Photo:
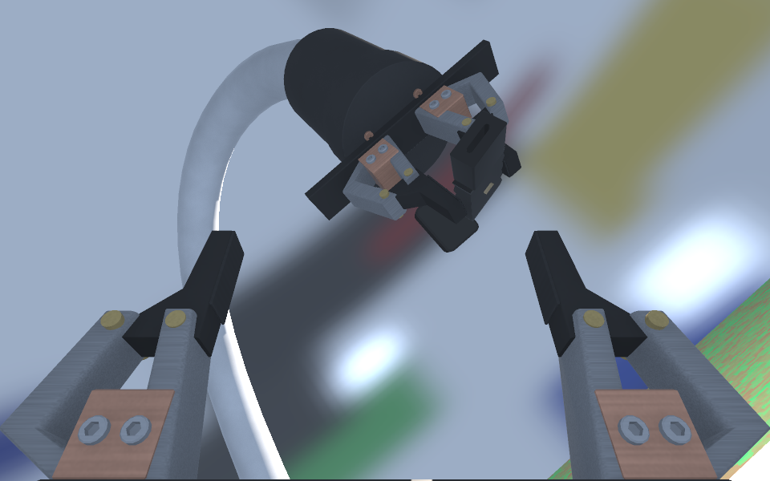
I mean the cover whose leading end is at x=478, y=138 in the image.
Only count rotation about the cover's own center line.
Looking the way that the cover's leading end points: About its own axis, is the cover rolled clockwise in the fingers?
yes
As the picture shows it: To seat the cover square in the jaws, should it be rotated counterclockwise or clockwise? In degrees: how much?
clockwise, 13°
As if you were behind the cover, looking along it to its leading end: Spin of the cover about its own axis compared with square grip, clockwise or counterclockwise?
clockwise
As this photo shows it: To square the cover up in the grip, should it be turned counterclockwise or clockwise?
clockwise
